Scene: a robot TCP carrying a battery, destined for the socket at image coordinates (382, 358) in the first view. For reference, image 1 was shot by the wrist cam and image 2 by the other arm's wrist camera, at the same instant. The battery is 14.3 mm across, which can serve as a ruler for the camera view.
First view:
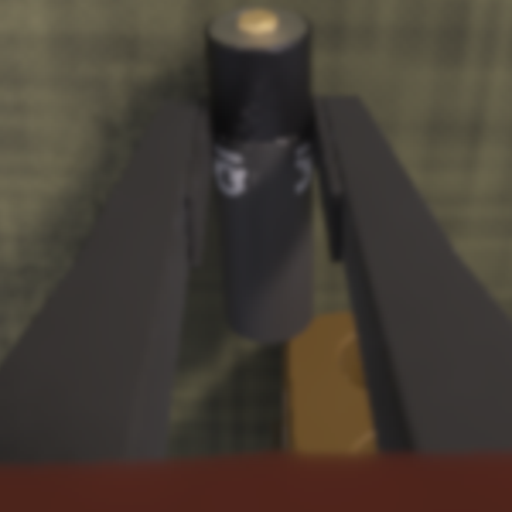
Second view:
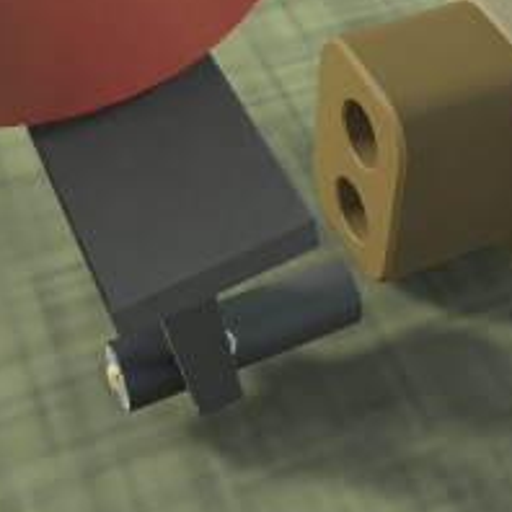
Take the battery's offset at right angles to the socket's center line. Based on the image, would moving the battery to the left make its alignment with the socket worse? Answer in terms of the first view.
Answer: Yes
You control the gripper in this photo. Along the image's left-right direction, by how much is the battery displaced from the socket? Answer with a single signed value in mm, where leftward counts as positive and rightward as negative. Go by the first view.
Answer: +19 mm
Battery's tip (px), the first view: (269, 314)
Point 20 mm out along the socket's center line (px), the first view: (390, 267)
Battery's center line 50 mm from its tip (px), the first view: (257, 26)
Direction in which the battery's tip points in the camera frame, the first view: [0.02, 0.90, 0.44]
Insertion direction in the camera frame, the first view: [0.01, 0.89, 0.45]
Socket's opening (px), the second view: (351, 210)
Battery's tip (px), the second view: (347, 290)
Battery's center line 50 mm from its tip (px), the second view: (116, 377)
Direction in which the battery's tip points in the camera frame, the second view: [0.89, -0.29, 0.36]
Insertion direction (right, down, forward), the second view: [0.89, -0.28, 0.36]
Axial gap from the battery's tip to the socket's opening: 11 mm
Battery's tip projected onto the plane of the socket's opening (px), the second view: (391, 273)
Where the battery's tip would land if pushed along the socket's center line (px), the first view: (270, 360)
